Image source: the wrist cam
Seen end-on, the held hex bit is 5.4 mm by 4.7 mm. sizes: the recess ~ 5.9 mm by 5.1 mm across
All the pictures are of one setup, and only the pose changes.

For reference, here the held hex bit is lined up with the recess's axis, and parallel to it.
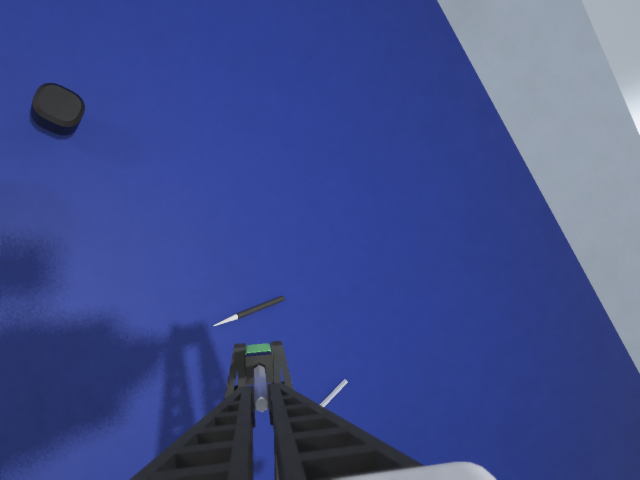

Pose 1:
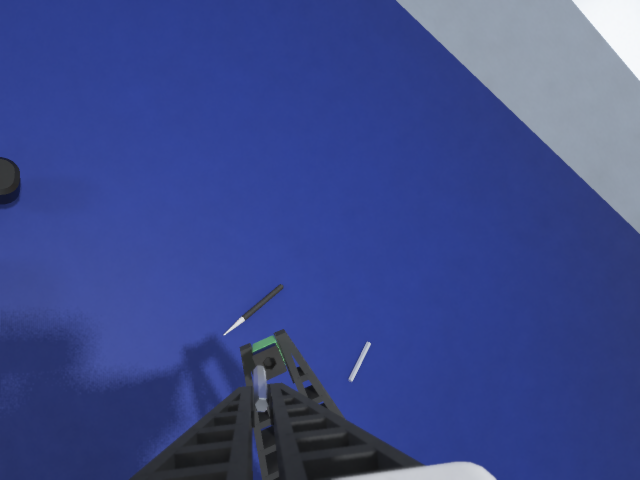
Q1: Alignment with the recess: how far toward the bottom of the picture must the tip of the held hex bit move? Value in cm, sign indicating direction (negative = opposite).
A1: -0.3

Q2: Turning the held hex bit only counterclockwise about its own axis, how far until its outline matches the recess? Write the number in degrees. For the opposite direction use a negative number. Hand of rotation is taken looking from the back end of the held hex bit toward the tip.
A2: 2

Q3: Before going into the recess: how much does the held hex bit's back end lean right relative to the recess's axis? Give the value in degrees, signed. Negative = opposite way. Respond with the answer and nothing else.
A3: 0

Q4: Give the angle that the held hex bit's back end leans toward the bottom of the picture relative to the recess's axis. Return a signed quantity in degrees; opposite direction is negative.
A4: 0

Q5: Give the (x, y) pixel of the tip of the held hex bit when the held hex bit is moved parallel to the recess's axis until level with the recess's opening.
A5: [259, 370]

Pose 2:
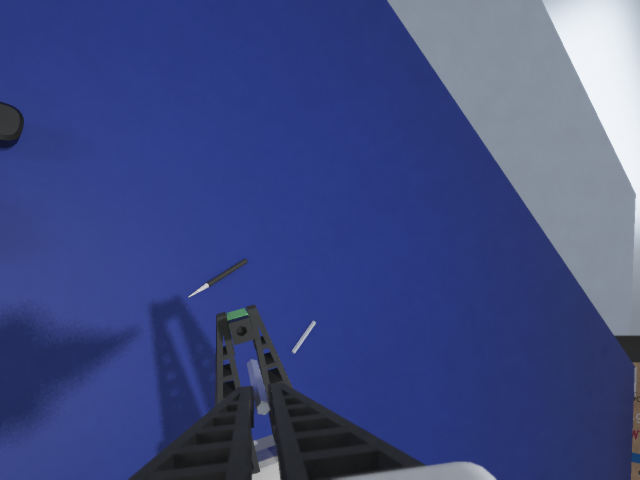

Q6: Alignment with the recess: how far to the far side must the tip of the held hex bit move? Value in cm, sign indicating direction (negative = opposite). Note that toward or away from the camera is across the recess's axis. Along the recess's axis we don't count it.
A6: -0.2

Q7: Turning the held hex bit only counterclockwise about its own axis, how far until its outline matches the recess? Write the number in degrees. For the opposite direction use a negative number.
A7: -4

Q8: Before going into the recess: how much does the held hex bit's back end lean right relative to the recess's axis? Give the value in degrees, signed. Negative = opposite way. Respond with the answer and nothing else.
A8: -1

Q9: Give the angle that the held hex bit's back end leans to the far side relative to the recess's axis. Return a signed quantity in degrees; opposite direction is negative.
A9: -1

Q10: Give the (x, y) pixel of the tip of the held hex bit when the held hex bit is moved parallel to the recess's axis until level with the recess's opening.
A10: [242, 334]

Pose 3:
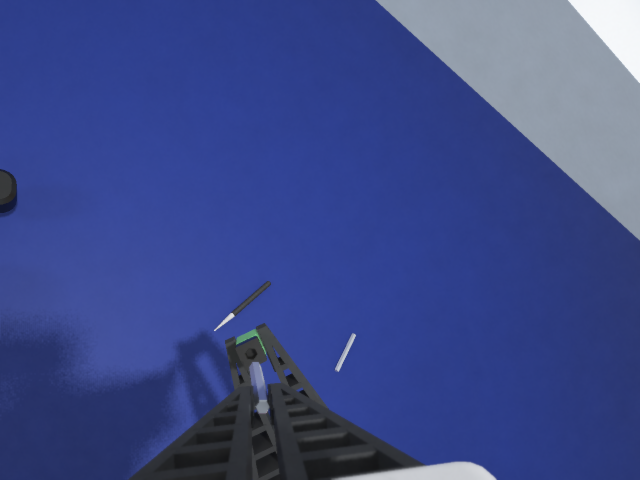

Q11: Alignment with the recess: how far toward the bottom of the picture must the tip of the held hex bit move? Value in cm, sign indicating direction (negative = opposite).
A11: 0.0

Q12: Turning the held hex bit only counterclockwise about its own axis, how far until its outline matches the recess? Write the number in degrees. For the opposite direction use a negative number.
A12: -2

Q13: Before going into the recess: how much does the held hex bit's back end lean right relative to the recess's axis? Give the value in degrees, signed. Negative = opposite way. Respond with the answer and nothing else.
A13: 2

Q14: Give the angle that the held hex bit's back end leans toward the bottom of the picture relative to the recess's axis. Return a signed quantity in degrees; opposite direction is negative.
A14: 2

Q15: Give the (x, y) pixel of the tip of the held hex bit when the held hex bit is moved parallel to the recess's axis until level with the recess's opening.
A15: [254, 354]

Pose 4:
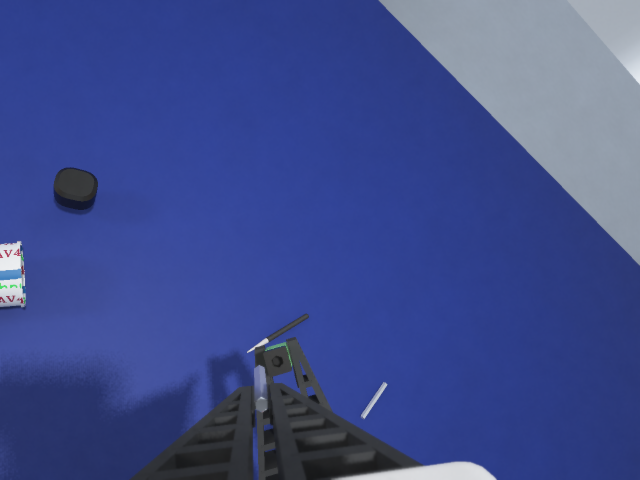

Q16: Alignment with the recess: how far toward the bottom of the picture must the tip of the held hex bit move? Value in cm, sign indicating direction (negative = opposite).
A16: -0.1

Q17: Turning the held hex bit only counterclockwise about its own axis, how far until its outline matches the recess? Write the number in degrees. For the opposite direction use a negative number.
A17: 12

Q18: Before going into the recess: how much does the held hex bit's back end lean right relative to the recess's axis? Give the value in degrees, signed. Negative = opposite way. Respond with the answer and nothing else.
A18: 5

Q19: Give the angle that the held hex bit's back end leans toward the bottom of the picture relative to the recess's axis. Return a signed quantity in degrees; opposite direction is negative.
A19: 6

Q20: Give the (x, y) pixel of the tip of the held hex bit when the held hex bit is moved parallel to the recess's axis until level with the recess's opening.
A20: [263, 363]

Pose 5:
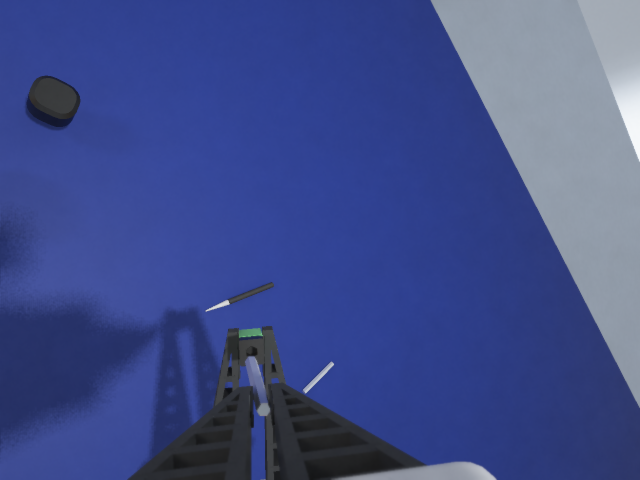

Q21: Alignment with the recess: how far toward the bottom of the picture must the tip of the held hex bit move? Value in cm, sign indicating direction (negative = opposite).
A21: 0.1

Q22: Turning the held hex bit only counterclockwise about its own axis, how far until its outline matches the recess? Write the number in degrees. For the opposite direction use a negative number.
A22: -23

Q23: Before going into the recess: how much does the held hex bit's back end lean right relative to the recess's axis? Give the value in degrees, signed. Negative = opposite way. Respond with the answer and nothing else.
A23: 4

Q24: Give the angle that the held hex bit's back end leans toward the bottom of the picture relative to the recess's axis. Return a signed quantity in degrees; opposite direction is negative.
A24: 6

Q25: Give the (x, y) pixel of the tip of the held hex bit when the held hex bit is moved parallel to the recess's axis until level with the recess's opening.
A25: [250, 350]

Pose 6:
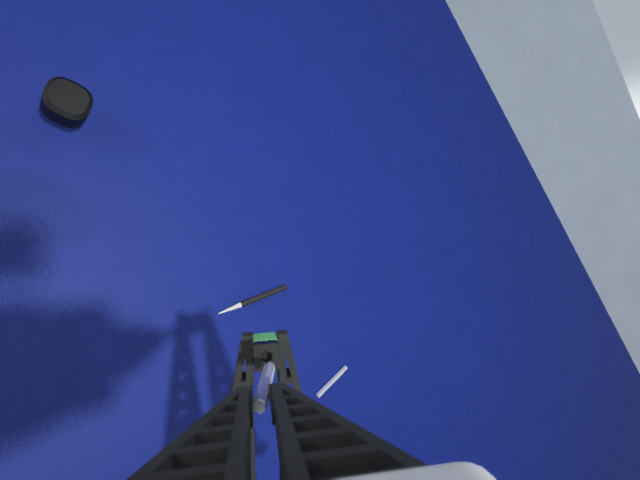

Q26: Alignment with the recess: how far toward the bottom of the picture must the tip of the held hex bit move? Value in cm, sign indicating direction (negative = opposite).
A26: -0.1

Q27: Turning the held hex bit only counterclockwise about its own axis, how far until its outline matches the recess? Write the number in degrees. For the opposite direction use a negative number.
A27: -1

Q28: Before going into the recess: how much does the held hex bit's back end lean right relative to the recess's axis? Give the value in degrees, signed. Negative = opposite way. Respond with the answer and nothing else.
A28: -7

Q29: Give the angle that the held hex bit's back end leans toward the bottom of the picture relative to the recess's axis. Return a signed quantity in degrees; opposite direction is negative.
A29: 1

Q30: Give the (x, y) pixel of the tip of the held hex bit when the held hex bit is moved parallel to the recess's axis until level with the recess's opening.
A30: [268, 359]

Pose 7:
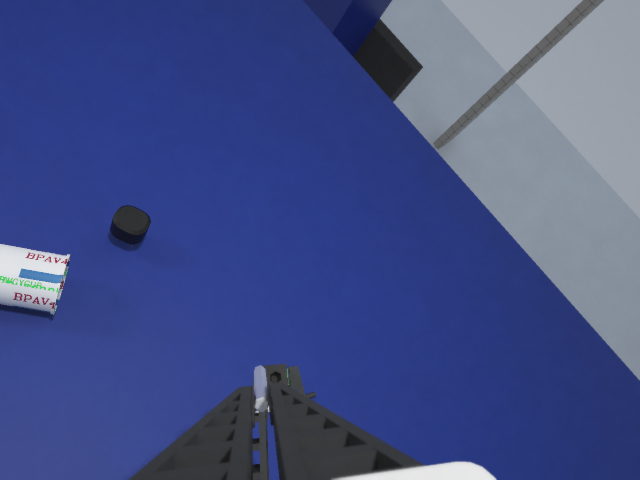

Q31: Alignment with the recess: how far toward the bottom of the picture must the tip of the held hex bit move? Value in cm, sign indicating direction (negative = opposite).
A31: -0.1

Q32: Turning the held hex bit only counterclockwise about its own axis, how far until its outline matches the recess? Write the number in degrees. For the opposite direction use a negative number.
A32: 16

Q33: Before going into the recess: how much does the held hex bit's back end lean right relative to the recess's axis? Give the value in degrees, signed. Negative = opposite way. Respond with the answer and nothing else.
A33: 7

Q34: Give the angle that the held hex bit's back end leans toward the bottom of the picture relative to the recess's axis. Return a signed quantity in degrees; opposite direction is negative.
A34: 22

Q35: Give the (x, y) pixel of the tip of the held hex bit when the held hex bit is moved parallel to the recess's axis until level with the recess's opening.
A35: [264, 379]
